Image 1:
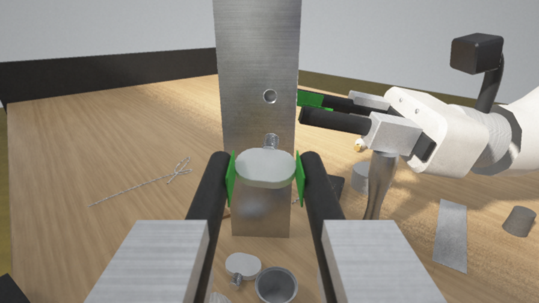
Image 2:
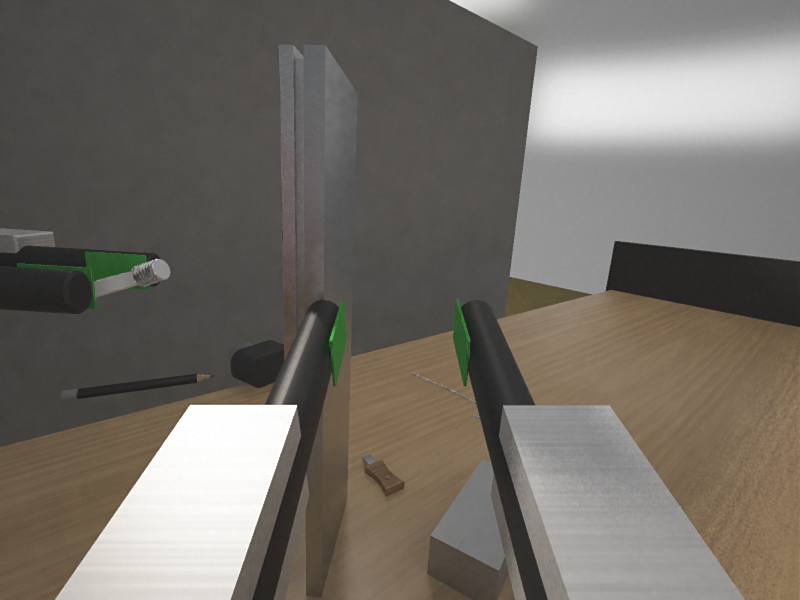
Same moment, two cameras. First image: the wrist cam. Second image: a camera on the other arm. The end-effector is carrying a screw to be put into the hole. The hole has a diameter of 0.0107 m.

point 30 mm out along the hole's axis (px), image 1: x=268, y=106
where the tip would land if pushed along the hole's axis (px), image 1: x=274, y=109
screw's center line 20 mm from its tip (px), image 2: x=127, y=280
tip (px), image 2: x=161, y=269
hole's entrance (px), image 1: x=270, y=96
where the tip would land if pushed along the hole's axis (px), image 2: x=297, y=278
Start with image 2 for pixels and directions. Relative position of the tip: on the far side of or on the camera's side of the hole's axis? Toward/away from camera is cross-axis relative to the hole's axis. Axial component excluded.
camera's side
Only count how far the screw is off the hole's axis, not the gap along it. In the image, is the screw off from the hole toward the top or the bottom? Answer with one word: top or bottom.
bottom
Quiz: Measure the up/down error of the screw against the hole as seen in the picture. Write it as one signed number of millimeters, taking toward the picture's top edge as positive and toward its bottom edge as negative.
-12 mm
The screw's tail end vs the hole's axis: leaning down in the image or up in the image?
down
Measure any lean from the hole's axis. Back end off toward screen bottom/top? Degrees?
Toward screen bottom, 19°
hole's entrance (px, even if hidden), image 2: x=299, y=250
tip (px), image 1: x=271, y=138
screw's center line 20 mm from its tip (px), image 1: x=266, y=161
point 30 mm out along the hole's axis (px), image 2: x=233, y=246
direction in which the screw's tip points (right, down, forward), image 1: [0.17, -0.72, 0.68]
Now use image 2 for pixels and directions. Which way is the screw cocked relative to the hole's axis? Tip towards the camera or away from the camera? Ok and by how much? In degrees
11° towards
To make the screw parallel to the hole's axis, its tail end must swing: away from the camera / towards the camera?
towards
